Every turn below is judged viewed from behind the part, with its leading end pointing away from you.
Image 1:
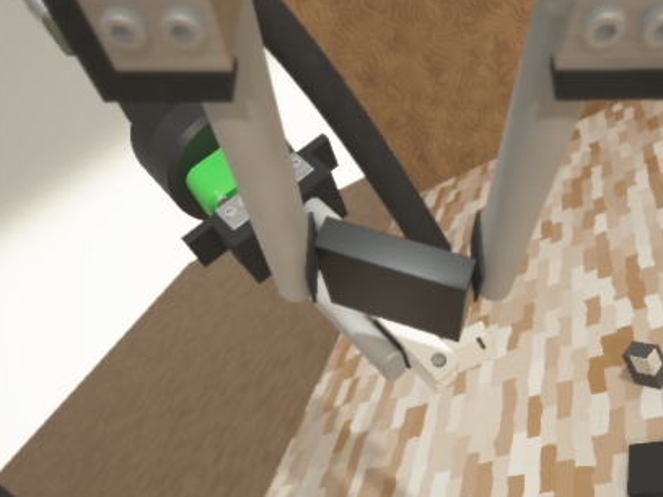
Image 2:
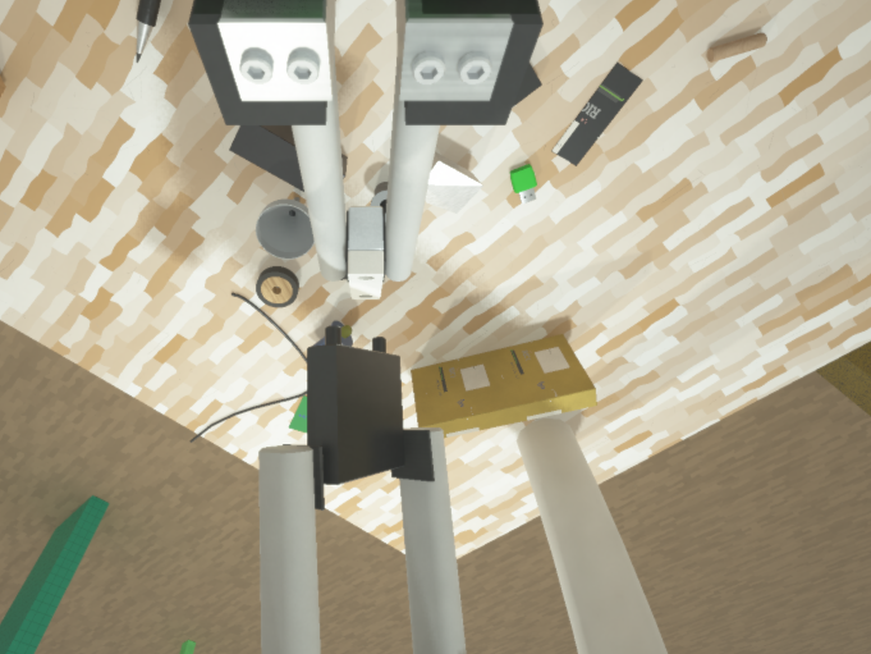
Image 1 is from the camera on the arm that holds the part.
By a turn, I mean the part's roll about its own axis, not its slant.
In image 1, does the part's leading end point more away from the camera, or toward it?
away
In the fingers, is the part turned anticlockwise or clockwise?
clockwise
